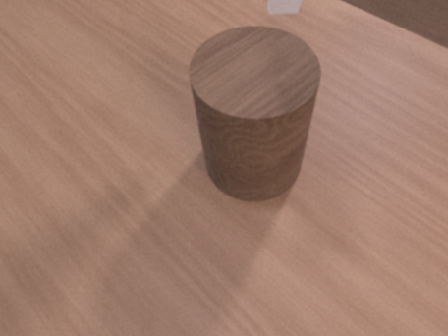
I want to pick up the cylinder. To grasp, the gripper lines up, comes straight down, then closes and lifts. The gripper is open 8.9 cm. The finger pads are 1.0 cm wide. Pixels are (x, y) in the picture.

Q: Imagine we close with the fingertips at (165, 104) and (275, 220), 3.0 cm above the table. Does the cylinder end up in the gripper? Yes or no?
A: No
